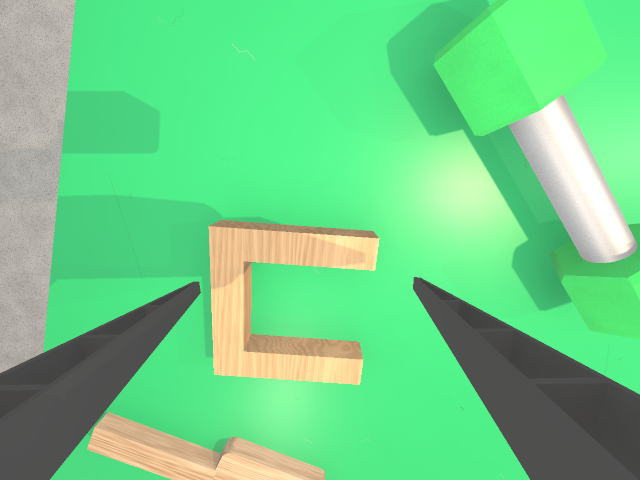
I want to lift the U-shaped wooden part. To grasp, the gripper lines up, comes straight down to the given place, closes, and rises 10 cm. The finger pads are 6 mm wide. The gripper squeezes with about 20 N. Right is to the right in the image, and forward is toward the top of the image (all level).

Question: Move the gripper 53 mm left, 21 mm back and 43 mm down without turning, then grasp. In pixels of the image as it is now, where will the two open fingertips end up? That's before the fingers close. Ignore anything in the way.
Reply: [153, 288] and [310, 285]

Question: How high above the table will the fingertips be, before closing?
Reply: 13 mm

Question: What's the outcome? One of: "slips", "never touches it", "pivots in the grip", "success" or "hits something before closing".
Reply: success
